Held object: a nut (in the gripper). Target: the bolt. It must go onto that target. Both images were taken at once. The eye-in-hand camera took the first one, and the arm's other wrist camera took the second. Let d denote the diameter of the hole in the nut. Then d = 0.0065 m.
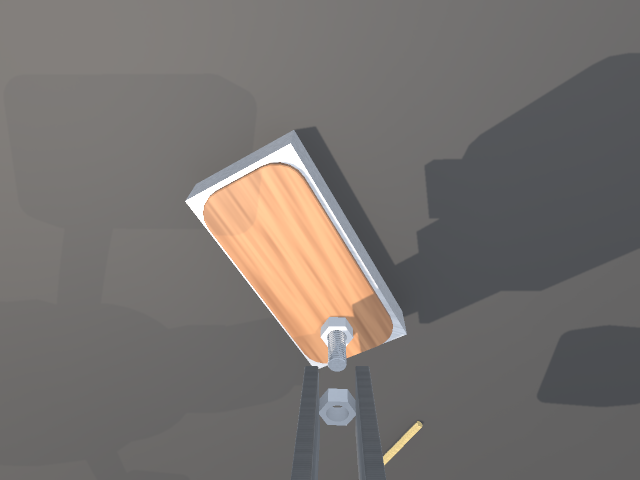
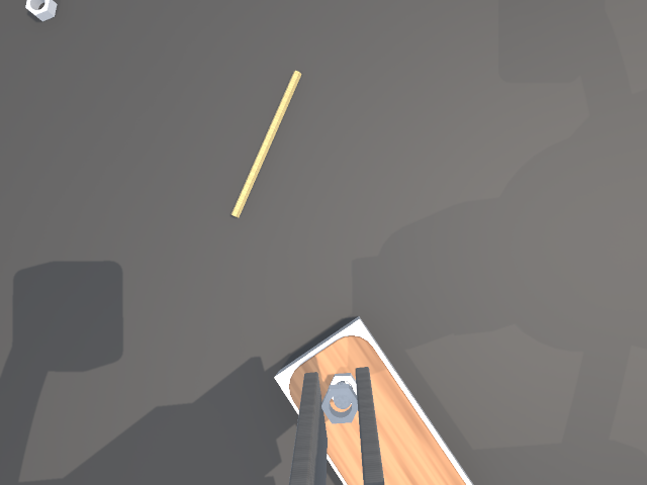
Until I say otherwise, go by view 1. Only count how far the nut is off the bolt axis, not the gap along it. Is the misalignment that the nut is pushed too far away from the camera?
Yes
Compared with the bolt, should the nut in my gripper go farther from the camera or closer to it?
It should go closer to the camera.
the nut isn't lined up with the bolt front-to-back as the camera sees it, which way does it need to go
forward, toward the camera
